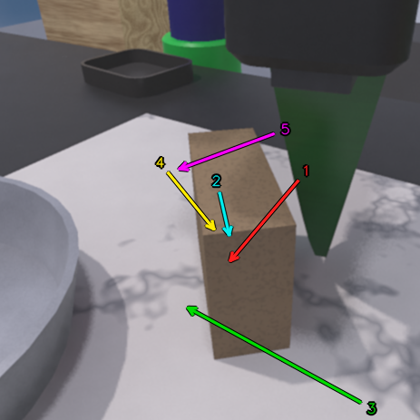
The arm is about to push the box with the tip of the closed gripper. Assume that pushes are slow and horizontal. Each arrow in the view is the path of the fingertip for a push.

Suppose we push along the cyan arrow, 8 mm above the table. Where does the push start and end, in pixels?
From (219, 192) to (229, 234)

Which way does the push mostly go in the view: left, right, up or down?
down

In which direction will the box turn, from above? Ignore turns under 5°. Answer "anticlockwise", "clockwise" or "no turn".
no turn
